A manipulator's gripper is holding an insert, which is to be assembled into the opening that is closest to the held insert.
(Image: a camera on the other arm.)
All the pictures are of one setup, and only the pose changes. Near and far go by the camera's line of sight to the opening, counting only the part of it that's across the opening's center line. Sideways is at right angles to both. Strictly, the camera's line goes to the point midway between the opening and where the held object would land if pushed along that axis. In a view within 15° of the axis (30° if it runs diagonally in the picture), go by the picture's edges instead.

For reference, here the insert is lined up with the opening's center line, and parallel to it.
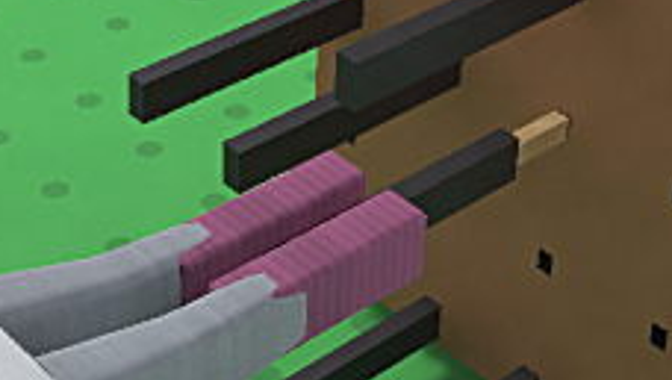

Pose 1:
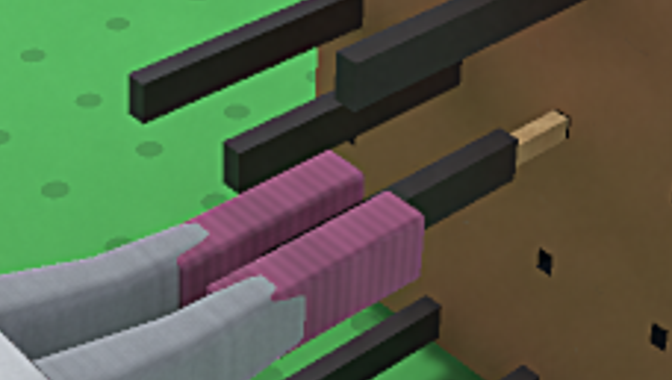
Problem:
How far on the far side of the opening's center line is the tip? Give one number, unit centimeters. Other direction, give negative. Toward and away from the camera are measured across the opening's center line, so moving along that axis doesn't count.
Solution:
0.00

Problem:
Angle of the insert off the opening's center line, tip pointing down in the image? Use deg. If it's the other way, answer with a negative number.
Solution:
0

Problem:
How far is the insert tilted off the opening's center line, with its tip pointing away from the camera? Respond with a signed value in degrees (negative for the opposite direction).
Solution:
0
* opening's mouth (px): [561, 124]

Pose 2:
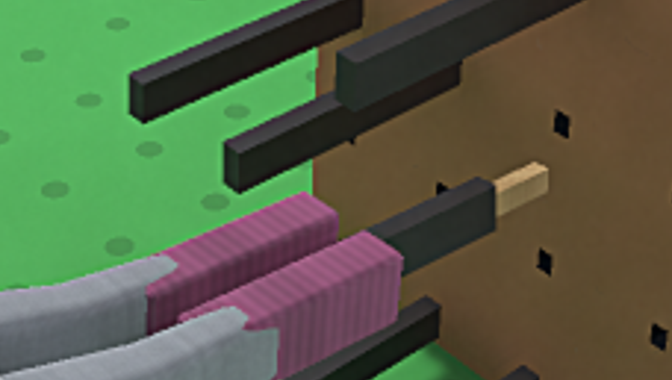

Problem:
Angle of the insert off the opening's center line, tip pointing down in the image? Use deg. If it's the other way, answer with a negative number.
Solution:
+3

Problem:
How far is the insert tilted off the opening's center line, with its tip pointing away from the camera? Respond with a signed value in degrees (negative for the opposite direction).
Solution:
+3
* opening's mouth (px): [561, 124]

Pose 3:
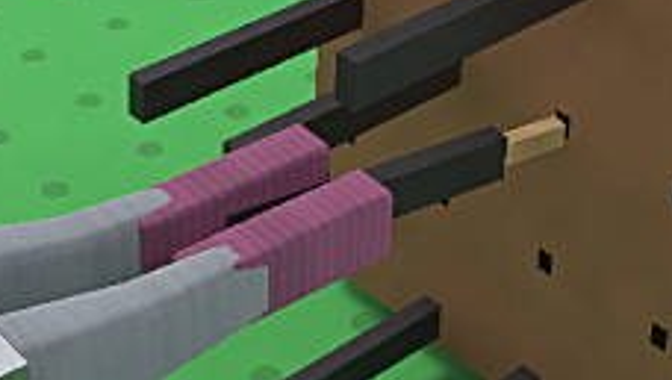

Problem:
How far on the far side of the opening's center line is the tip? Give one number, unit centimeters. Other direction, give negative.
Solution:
+0.09

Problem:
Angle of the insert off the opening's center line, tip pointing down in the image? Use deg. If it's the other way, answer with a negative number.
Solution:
+7

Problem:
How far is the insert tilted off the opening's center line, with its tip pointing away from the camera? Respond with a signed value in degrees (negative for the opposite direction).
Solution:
-5
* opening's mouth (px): [561, 124]

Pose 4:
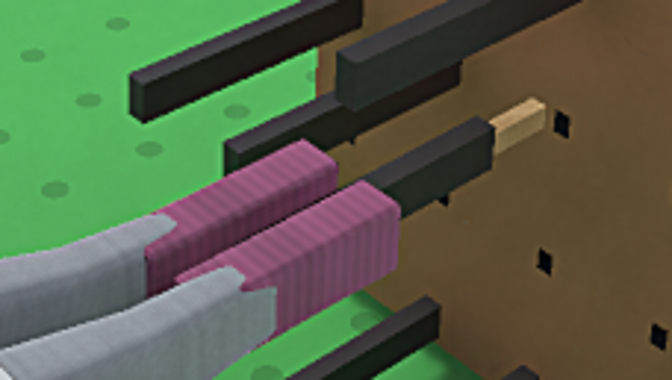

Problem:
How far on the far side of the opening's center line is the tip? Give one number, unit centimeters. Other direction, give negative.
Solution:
-0.33

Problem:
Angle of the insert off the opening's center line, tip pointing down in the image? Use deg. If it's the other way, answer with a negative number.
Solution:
-1

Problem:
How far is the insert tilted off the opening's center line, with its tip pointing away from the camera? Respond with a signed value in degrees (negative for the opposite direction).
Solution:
+1
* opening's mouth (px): [561, 124]

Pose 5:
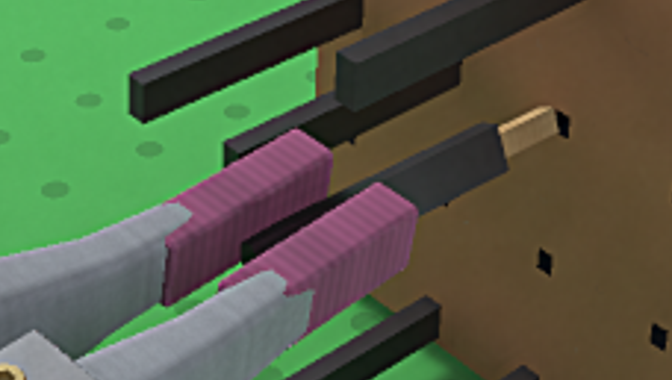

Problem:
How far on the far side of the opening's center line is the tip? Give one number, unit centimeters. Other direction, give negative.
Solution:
+0.16

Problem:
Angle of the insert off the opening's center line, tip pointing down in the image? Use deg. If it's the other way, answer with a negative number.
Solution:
+1

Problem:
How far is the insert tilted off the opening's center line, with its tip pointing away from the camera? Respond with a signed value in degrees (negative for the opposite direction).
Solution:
-1
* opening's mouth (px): [561, 124]

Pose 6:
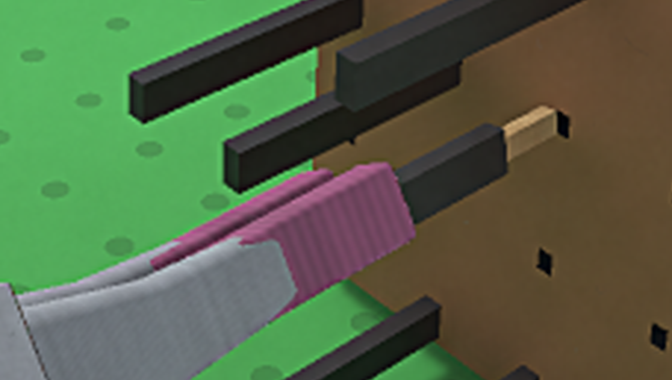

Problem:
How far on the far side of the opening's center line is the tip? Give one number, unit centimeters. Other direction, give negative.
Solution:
+0.16

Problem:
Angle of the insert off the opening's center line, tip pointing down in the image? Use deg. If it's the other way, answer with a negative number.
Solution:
0

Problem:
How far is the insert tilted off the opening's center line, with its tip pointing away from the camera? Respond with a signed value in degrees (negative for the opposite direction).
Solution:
0
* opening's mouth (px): [561, 124]

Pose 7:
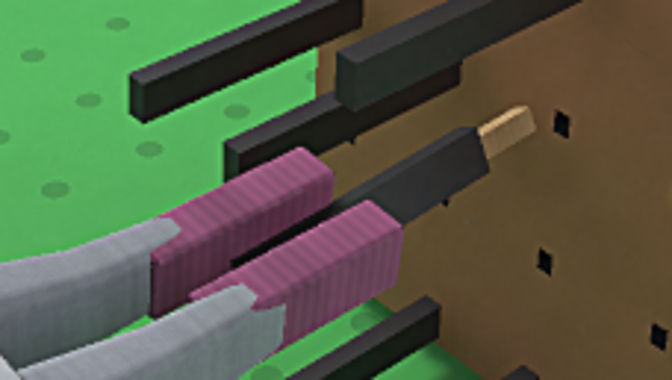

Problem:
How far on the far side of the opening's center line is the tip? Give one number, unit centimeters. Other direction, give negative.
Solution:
+0.63

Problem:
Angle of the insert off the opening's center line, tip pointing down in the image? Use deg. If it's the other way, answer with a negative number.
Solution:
-2

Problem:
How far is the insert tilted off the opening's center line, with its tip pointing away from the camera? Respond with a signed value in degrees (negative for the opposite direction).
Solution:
0
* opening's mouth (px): [561, 124]
